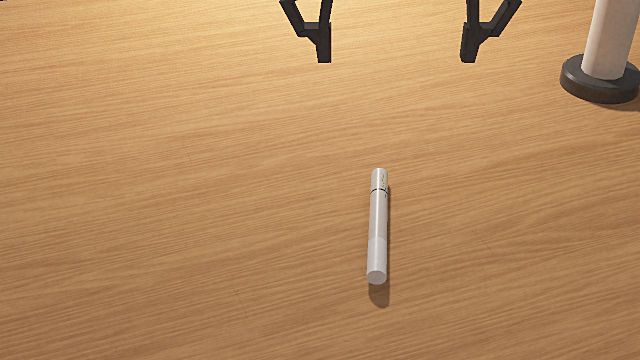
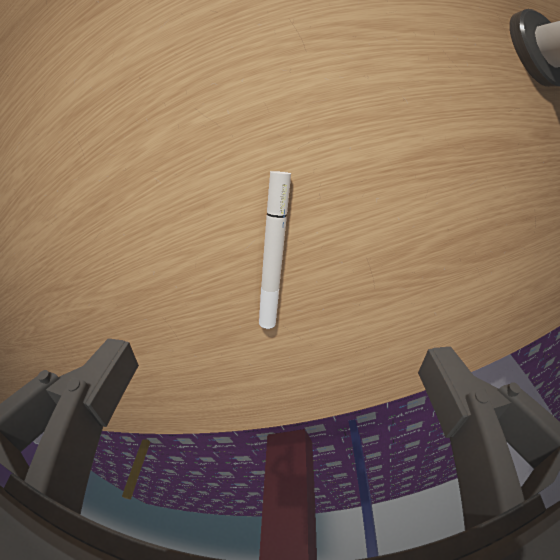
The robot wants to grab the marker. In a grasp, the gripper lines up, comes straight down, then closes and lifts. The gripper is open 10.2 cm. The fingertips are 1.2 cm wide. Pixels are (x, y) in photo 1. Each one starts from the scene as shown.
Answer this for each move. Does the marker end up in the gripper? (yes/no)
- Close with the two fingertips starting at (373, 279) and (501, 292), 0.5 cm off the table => no
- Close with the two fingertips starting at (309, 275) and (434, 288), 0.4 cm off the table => yes
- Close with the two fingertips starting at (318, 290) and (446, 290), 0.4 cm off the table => no
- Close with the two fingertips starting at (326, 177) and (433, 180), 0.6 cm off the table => yes
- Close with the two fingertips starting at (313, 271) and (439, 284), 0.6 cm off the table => yes
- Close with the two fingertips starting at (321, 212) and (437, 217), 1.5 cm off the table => no
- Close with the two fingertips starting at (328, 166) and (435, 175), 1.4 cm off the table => no
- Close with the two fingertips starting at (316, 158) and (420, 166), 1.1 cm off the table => no
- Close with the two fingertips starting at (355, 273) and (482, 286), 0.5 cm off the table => yes
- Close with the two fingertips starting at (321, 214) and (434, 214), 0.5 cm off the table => yes
